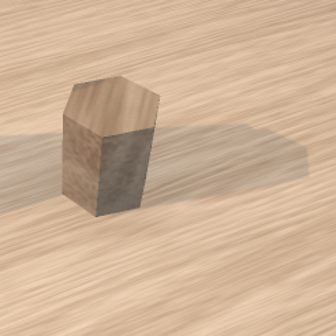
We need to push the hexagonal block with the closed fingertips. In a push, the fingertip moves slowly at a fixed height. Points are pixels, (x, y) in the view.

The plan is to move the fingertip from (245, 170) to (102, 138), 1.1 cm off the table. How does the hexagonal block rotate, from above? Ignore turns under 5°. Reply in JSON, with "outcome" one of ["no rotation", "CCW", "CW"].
{"outcome": "CCW"}
